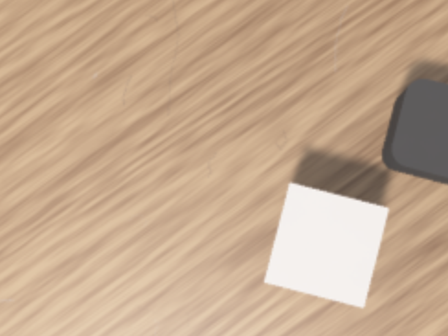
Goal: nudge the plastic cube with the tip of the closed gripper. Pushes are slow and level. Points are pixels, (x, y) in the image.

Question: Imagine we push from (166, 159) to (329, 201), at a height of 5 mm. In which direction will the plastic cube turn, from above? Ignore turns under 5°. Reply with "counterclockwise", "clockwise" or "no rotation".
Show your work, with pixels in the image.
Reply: In the image, it goes mostly right.
The center of mass is at (323, 242).
The push's line passes above the center of mass.
Pushing right, above the center of mass, turns it clockwise.
Answer: clockwise
